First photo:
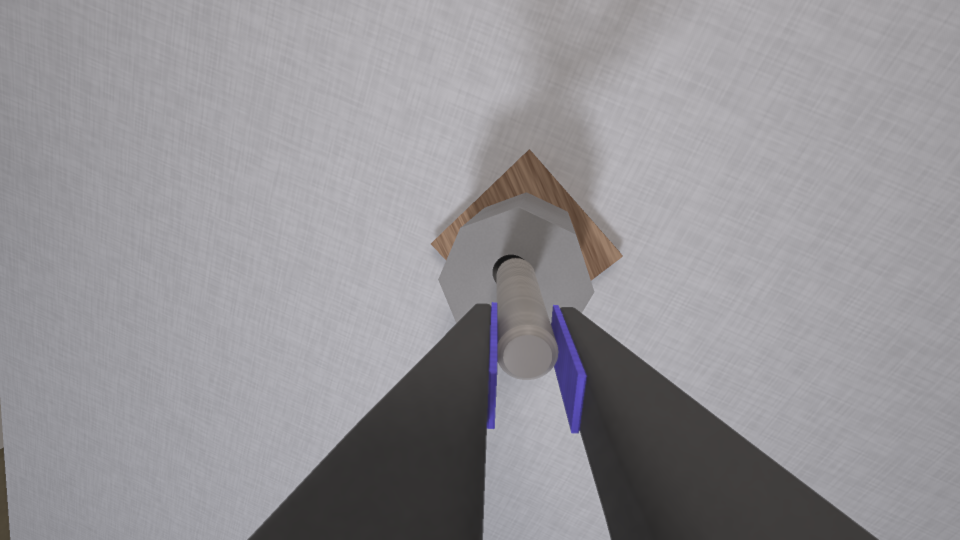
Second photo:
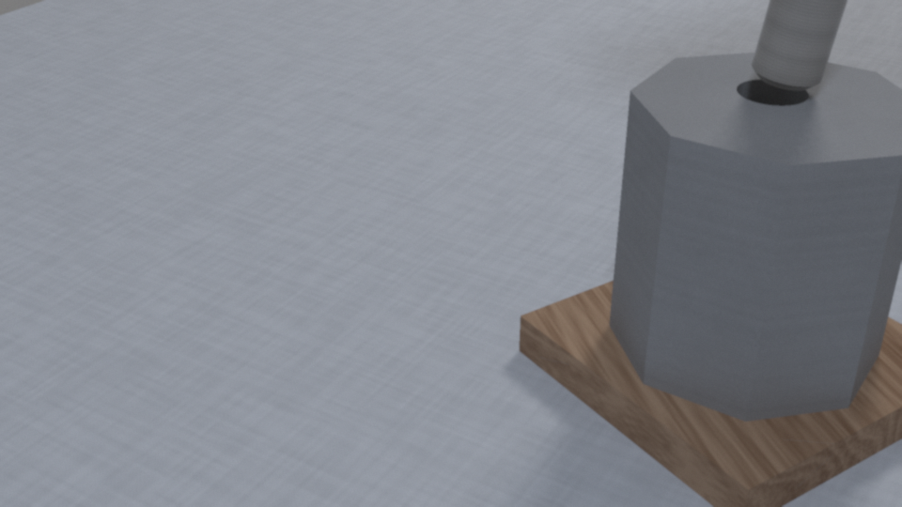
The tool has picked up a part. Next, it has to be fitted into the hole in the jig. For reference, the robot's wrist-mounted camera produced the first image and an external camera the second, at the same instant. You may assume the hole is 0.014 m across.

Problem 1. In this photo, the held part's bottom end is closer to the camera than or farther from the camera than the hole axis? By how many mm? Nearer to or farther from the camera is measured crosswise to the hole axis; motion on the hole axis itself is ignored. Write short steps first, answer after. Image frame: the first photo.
The first photo: tip at (515, 275), hole at (511, 272)
The second photo: tip at (784, 79), hole at (772, 92)
Let g be the gap along the axis, d the offset away from the first photo's camera, and s the offset to the right in the first photo
s ≈ 1.8 mm
In the first photo it looks 0.4 mm out along the axis: 0.31 g + 0.95 d - 0.02 s = 0.4
In the second photo it looks 2.8 mm out along the axis: 0.93 g - 0.36 d - 0.04 s = 2.8
Solving: g = 2.9 mm, d = -0.5 mm
So: Closer, 0.5 mm

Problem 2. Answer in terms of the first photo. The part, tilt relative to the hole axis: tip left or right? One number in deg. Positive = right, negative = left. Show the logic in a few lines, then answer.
Tip at (515, 275)
50 mm back along its center line: (525, 343)
If it were straight, that would be at (498, 339)
The difference has a component of 27.0 px right
At about 4.31 px/mm, that's 27.0 / 4.31 = 6.3 mm
Its back end leans asin(6.3 / 50) = 7° that way, so its tip points left
So: -7

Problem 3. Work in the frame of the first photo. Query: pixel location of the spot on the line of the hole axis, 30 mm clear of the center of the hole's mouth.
(502, 303)

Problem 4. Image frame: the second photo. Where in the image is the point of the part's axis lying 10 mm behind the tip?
(798, 31)

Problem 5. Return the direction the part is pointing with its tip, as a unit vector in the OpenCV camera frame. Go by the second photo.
[-0.12, 0.84, 0.53]

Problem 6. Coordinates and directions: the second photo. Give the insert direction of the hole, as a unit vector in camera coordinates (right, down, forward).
[0.00, 0.86, 0.50]

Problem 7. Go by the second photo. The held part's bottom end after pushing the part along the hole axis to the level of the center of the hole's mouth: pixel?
(782, 92)

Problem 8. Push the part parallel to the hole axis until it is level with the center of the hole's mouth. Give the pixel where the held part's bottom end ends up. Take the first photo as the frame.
(516, 273)
